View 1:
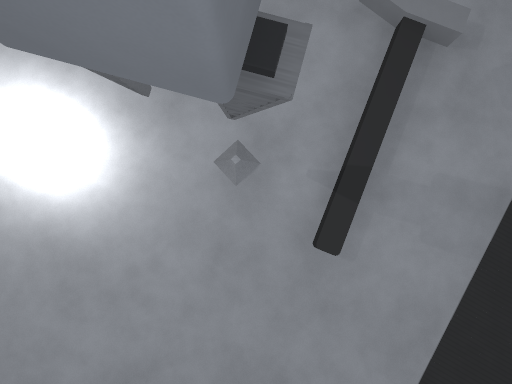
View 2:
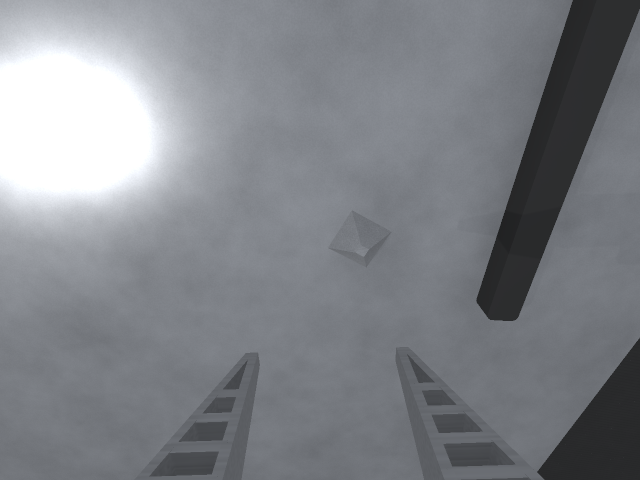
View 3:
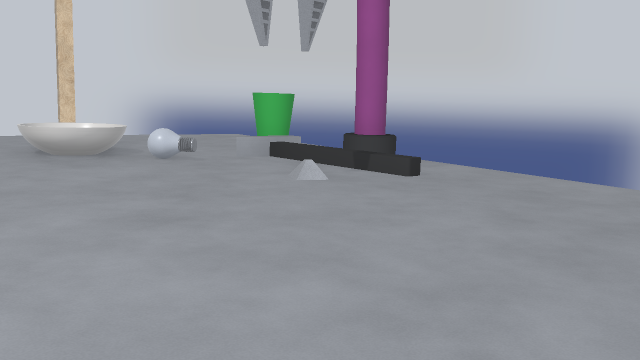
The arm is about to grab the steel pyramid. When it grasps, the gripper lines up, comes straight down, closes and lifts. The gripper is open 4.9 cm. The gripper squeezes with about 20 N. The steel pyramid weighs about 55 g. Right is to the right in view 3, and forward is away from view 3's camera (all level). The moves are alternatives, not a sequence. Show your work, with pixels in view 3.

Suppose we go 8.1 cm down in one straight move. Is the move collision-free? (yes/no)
Path of the gripper's tip: [285, 48] to [283, 138]
Height above the table: 11.8 cm to 3.7 cm
Nothing is in the way.
Answer: yes

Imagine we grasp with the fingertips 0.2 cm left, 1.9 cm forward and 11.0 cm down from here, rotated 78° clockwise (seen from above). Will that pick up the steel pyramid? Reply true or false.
Open fingertips: [261, 165] and [304, 169]
Their height above the table: 0.8 cm
Way in: a finger hits the steel pyramid at [306, 160].
Answer: false
